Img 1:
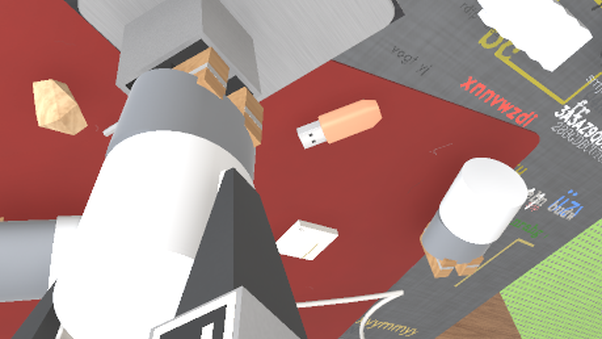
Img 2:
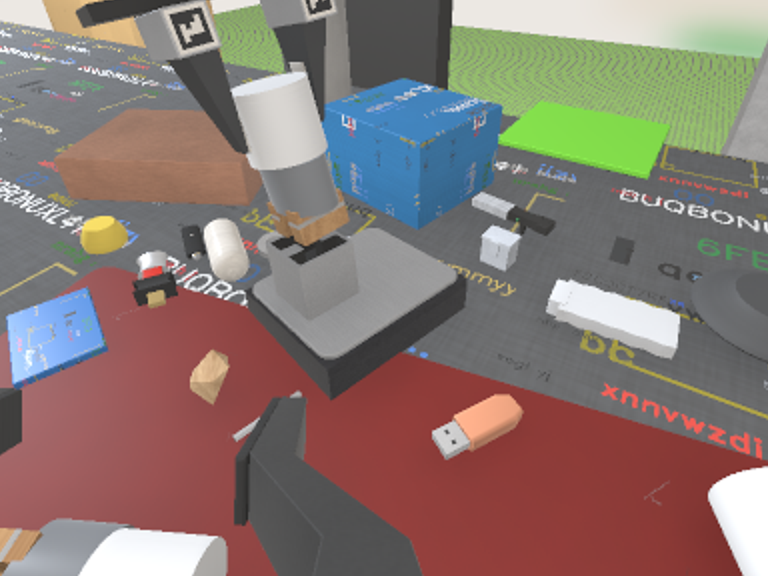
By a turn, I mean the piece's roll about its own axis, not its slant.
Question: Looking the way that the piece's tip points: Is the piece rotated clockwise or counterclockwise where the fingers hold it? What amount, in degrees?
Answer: 0°

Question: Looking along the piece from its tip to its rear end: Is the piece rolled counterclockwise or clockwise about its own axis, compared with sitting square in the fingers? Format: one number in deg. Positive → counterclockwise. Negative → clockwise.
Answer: 0
